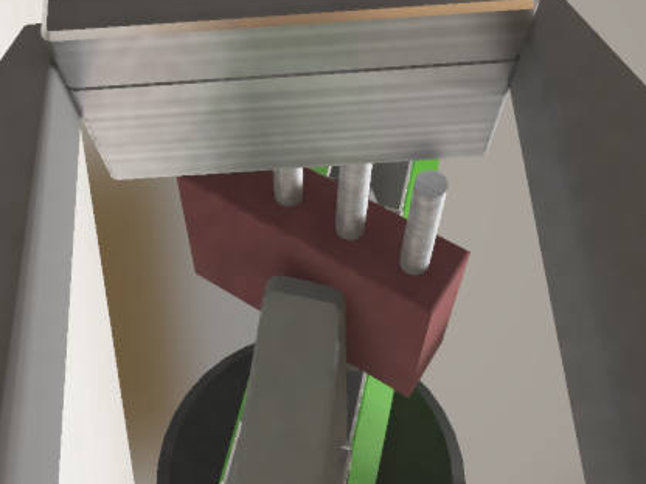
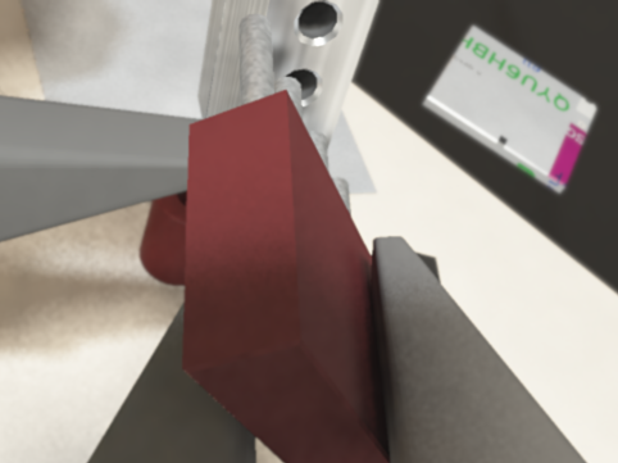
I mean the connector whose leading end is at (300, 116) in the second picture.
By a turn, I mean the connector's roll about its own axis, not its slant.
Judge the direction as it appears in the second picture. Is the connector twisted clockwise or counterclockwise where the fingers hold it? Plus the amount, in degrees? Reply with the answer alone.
counterclockwise, 19°
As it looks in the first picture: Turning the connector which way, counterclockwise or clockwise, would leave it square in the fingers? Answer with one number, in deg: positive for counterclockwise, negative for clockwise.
19
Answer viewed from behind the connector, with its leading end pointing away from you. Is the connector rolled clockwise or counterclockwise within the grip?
counterclockwise
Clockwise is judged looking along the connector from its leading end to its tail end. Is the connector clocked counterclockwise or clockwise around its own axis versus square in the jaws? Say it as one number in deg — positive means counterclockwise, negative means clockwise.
-19
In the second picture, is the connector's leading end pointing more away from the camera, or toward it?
away
